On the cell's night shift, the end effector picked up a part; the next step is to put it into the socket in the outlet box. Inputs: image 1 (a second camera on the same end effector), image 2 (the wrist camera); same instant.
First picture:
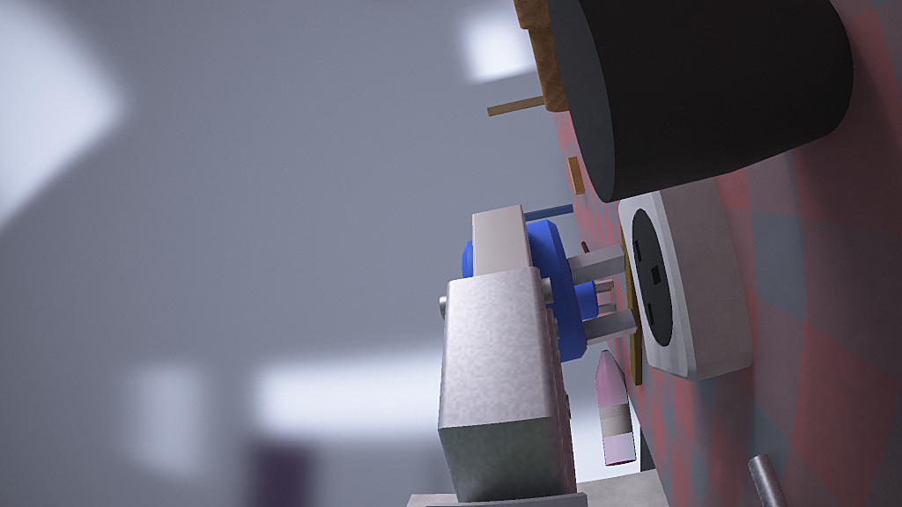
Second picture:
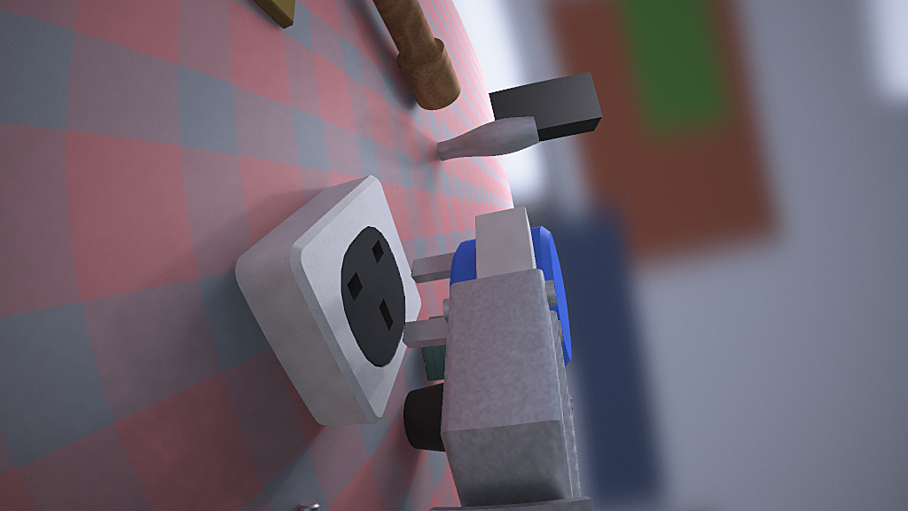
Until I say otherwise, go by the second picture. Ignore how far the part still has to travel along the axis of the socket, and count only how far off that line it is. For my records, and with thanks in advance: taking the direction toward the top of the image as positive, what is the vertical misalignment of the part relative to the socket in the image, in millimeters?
-9.1 mm
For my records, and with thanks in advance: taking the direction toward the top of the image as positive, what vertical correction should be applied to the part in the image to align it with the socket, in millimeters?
+9.1 mm
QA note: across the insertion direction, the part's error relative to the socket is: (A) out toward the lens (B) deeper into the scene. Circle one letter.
B
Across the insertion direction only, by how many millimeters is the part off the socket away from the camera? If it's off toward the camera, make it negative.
+7.8 mm
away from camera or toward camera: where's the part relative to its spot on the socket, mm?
away from camera, 7.8 mm
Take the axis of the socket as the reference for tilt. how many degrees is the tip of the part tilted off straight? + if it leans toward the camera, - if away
-5°
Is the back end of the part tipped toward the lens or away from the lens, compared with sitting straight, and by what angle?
Toward the lens, 5°
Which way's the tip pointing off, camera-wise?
Away from the camera.
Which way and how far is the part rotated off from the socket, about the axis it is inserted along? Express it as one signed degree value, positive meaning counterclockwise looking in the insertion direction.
+26°
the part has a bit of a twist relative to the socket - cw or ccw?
ccw
